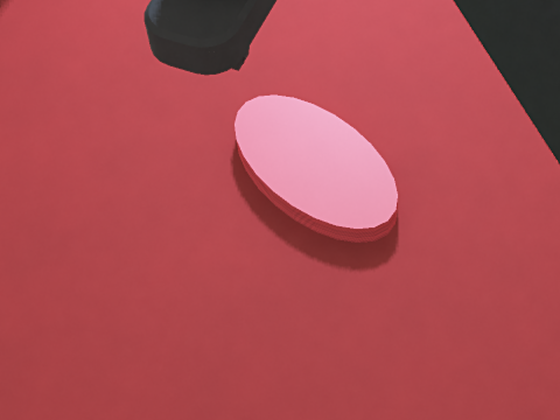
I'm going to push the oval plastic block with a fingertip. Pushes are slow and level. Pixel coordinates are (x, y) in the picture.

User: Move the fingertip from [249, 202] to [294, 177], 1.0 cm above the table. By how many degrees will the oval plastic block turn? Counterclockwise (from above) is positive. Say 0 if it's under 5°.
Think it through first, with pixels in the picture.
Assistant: In the picture, it goes mostly right.
The center of mass is at [314, 166].
The push's line passes through the center of mass.
Pushing right, through the center of mass, slides it with almost no turn.
Answer: 0
